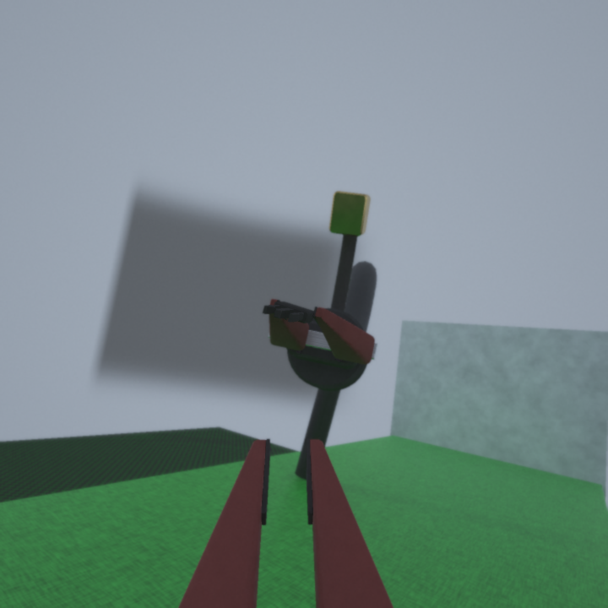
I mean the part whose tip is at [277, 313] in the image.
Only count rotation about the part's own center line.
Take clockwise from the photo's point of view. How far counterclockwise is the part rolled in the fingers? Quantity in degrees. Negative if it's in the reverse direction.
-7
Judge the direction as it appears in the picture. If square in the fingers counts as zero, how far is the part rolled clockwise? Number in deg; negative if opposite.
7
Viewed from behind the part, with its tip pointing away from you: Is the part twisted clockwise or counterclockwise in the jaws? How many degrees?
Counterclockwise, 7°
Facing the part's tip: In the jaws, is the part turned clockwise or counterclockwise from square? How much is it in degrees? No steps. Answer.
Clockwise, 7°
